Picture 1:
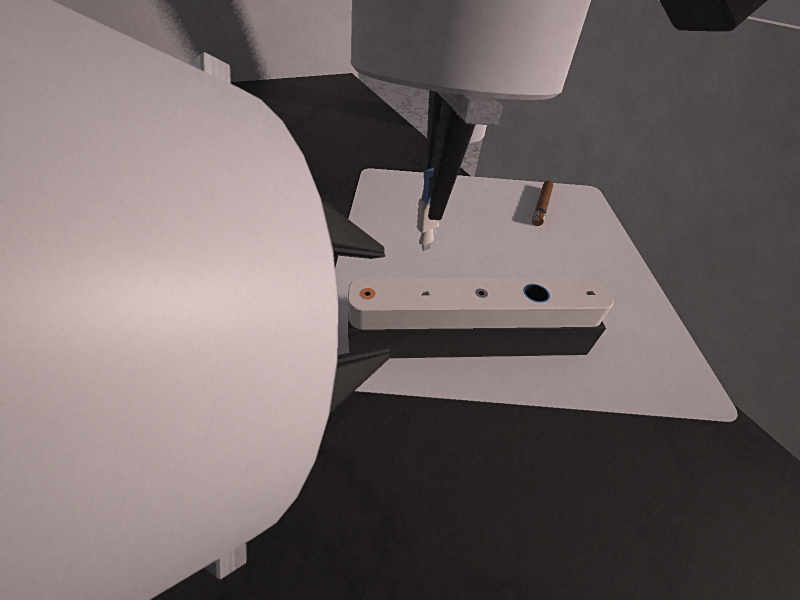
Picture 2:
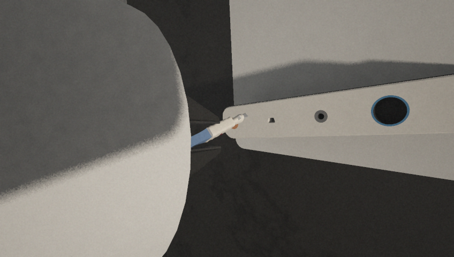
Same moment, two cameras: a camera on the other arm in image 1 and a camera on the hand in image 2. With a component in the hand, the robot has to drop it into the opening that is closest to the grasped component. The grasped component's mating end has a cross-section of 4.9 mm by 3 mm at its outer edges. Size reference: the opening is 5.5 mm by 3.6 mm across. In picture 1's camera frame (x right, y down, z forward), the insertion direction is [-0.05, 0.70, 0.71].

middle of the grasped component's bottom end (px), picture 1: (425, 248)
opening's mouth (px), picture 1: (425, 293)
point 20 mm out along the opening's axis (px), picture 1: (429, 268)
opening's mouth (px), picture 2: (271, 120)
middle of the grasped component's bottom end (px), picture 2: (244, 116)
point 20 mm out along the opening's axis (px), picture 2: (256, 124)
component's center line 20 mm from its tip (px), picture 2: (223, 126)
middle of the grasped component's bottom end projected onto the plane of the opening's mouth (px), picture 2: (267, 111)
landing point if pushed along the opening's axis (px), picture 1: (420, 285)
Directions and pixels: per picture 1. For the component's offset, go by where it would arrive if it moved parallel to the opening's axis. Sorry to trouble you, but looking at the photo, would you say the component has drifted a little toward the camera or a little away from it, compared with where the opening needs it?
away
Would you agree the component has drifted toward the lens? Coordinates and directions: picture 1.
No
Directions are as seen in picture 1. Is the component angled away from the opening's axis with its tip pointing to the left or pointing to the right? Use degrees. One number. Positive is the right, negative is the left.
1
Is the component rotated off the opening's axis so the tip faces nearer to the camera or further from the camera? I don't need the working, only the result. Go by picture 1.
further
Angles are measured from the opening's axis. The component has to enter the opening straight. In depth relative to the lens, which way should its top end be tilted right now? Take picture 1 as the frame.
Away from the lens
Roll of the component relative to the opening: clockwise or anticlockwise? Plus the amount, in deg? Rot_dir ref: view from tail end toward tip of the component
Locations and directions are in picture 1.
Unclear from this view: somewhere between 17 degrees anticlockwise and 52 degrees anticlockwise. A closer look or another angle would help.
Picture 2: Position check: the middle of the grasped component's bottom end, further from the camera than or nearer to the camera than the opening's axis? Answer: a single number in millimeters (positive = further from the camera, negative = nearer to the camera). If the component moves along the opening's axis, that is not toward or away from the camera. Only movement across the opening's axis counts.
1.2
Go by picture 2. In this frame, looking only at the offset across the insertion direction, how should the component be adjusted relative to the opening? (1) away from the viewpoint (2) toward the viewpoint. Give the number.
2
